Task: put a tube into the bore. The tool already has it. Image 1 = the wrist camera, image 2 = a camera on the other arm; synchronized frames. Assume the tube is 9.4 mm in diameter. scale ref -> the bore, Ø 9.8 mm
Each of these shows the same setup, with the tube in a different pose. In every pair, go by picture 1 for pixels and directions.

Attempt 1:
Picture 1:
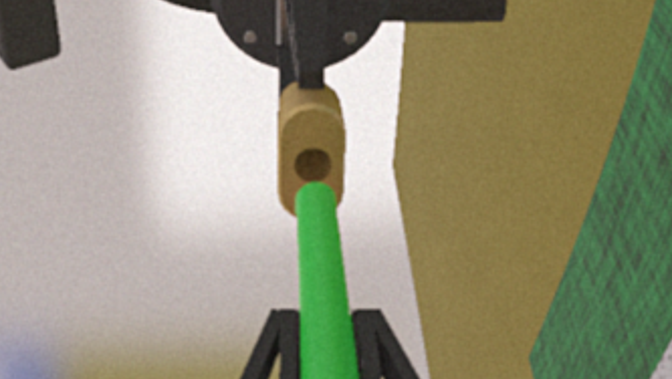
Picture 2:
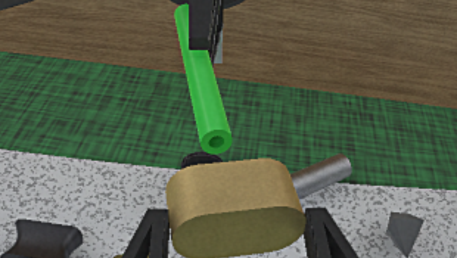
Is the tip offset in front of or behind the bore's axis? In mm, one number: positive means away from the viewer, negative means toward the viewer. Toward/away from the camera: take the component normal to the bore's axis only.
0
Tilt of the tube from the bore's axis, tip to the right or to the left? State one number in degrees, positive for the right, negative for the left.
0
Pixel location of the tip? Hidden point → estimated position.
(315, 199)
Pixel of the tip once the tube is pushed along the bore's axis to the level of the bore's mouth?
(313, 165)
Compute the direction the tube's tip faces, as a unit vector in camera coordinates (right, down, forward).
[0.01, -0.43, 0.90]

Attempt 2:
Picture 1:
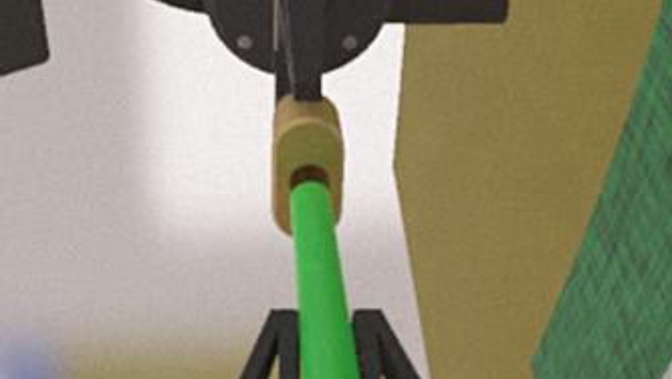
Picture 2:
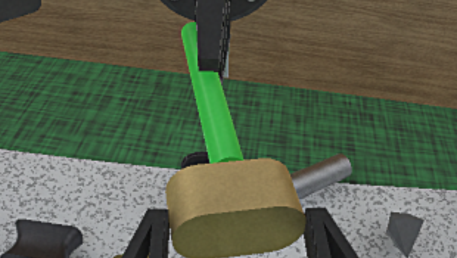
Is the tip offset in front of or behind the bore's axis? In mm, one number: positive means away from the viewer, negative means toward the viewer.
2
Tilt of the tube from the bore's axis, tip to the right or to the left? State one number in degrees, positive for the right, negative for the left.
-1
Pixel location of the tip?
(310, 199)
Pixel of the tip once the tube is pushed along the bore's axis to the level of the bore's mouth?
(309, 188)
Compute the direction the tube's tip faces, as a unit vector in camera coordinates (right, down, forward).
[-0.02, -0.43, 0.90]

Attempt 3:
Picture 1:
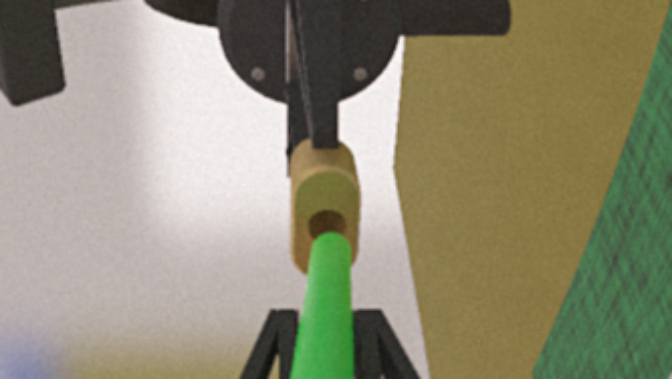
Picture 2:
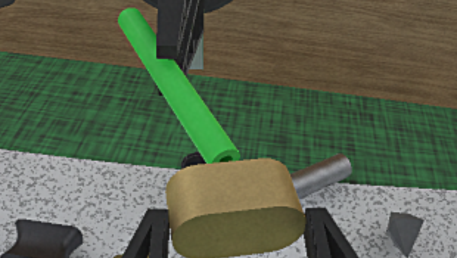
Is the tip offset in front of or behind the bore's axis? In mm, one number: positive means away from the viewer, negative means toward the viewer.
1
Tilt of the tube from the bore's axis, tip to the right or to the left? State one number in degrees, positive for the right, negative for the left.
3
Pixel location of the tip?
(331, 251)
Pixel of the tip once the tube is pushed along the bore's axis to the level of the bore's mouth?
(329, 230)
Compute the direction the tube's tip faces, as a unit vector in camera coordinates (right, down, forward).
[0.09, -0.14, 0.99]

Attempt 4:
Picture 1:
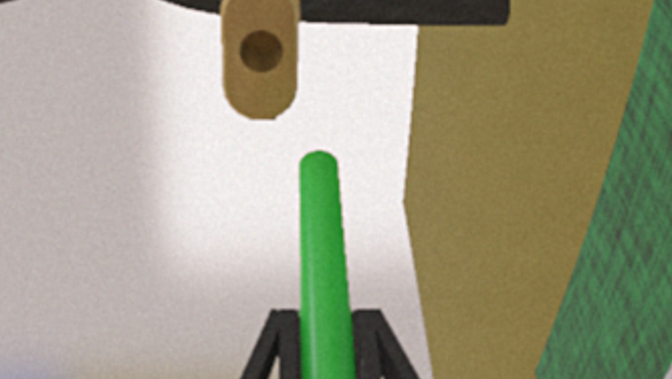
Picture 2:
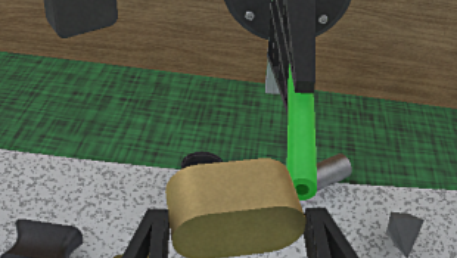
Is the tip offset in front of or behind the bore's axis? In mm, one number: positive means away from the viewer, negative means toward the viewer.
24
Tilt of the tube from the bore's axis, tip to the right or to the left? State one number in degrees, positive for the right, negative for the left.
-1
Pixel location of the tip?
(318, 165)
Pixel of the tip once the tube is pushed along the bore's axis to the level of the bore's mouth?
(317, 153)
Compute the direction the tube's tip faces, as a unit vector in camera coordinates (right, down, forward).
[0.01, -0.62, 0.79]

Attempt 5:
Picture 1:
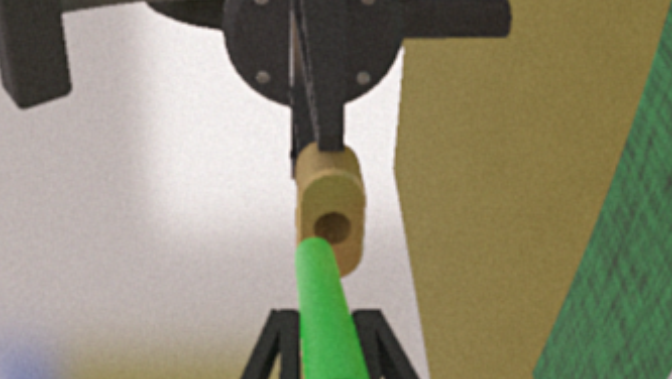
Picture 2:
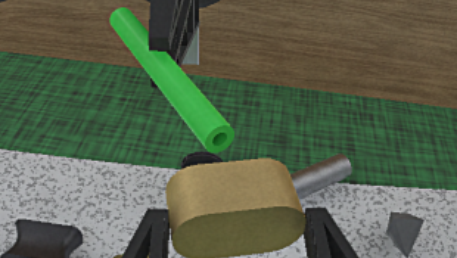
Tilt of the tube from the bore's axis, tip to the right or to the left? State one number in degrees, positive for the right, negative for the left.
-2
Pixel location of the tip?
(314, 256)
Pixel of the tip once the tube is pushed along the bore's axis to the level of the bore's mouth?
(312, 228)
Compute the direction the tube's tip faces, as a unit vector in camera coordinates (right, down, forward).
[0.00, -0.11, 0.99]

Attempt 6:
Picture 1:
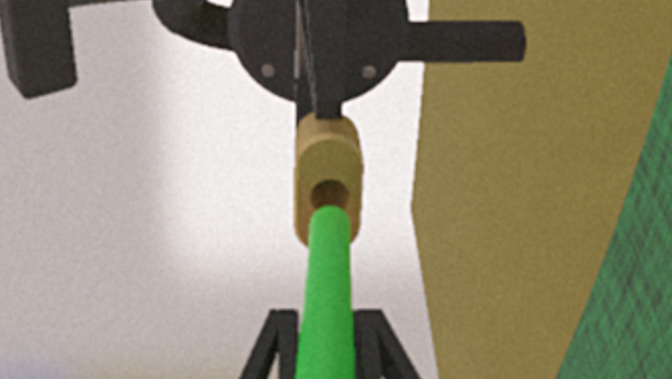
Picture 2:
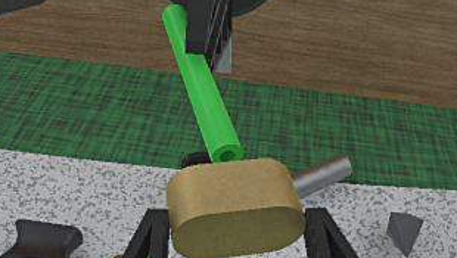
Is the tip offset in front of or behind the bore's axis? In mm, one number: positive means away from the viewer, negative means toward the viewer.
2
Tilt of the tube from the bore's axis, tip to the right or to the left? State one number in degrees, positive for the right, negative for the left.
2
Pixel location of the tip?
(330, 224)
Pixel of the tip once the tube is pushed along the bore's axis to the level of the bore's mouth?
(328, 204)
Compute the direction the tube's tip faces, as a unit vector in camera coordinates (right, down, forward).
[0.08, -0.29, 0.95]
